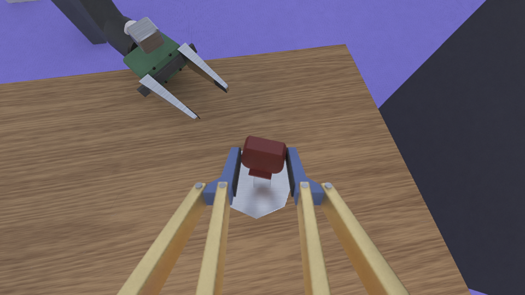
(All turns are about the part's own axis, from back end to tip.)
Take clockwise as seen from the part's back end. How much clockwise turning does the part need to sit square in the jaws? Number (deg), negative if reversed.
-12

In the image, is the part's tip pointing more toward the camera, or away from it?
away

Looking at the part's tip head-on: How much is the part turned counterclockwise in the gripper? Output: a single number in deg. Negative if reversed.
12
